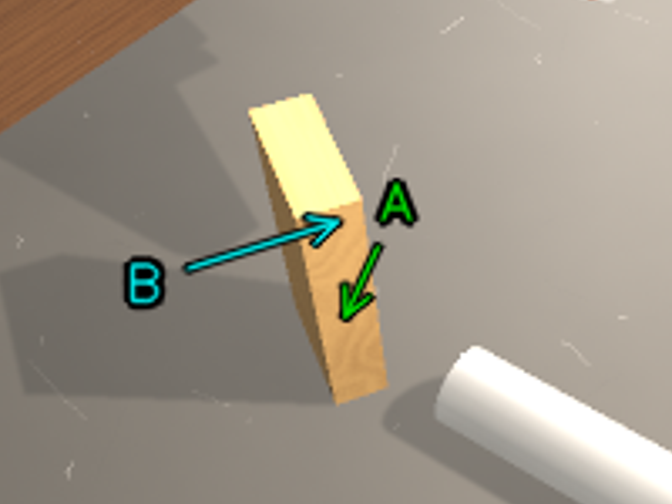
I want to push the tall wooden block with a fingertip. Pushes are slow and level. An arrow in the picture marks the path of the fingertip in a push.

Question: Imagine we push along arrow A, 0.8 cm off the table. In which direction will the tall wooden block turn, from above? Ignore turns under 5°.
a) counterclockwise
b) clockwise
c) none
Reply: a
